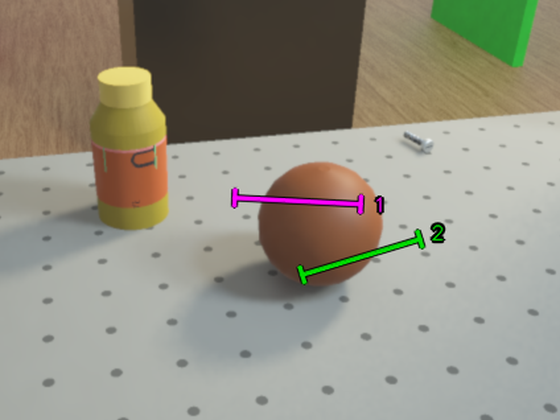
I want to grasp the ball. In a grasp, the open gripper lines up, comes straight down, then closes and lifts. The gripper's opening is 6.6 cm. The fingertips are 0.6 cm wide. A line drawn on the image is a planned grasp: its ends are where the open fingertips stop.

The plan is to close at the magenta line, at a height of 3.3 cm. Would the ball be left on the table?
Yes.
